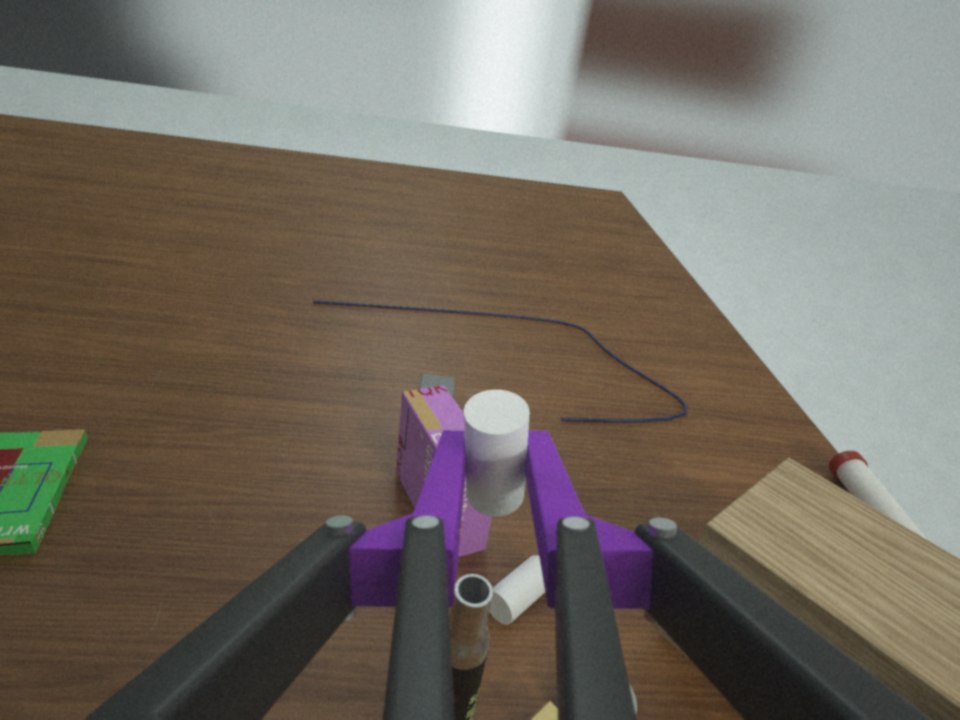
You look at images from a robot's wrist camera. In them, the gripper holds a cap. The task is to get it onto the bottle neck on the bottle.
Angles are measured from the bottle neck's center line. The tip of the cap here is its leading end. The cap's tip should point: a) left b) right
a
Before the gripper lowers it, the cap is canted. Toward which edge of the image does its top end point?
Left
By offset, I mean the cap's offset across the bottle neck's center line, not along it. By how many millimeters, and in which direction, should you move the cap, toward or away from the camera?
5.8 mm toward the camera
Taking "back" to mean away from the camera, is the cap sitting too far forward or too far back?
too far back
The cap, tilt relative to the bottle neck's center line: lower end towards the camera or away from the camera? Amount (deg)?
Away, 7°
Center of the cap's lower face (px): x=495, y=493
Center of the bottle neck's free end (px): x=473, y=589
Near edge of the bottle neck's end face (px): x=470, y=606
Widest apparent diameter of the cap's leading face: 58 px
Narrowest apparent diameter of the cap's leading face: 45 px
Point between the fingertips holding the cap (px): x=495, y=449
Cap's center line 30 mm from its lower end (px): x=496, y=414
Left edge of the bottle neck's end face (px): x=454, y=585
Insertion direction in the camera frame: [-0.13, 0.84, 0.52]
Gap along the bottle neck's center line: 34.4 mm
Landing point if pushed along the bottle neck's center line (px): x=478, y=574
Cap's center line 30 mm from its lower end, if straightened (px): x=512, y=407
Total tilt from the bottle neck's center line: 10°
